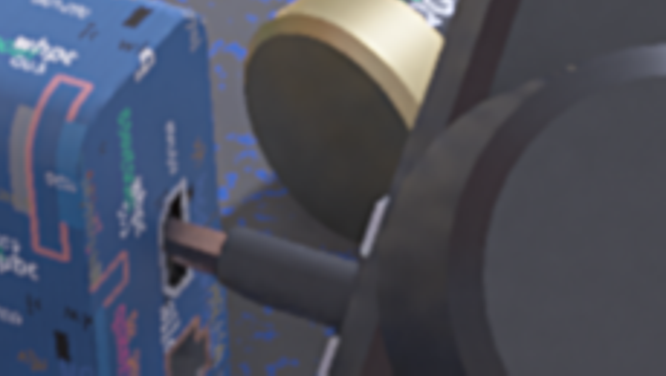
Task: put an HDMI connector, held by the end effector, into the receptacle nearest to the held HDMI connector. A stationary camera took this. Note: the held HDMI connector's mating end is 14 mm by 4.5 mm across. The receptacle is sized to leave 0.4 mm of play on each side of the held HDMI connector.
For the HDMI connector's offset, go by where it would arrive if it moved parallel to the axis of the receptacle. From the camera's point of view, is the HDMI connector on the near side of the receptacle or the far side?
The near side.
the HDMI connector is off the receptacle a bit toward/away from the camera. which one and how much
toward, 3.6 mm
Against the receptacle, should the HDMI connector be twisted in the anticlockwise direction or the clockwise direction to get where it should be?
clockwise
